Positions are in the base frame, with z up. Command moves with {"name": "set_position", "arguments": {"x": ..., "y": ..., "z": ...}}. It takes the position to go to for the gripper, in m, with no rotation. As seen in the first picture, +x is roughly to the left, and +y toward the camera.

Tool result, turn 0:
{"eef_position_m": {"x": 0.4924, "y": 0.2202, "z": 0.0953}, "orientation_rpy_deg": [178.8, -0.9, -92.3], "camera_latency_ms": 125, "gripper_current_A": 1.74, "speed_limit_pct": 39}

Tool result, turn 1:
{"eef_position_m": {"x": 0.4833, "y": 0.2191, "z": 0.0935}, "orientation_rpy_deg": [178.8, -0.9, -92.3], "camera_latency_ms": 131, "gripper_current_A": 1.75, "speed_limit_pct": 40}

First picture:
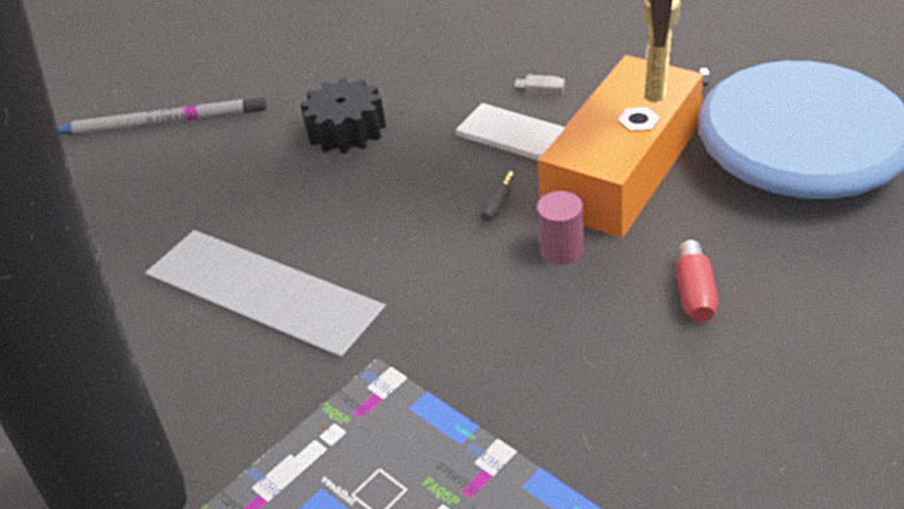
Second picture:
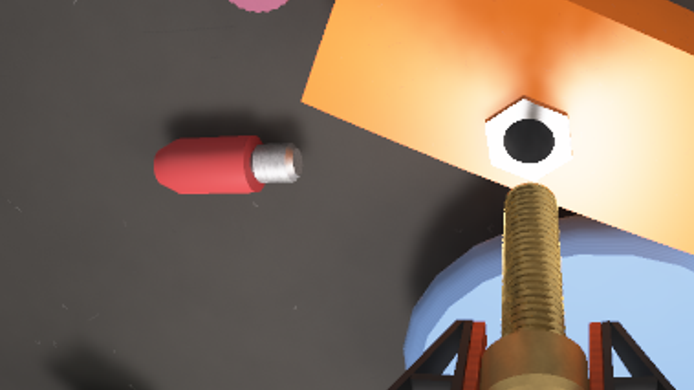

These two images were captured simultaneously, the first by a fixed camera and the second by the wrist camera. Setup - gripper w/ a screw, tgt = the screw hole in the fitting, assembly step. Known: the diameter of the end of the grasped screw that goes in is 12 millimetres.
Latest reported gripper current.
1.75 A
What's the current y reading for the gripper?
0.2191
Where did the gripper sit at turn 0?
{"x": 0.4924, "y": 0.2202, "z": 0.0953}
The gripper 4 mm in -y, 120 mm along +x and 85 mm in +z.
{"name": "set_position", "arguments": {"x": 0.6033, "y": 0.2151, "z": 0.1785}}
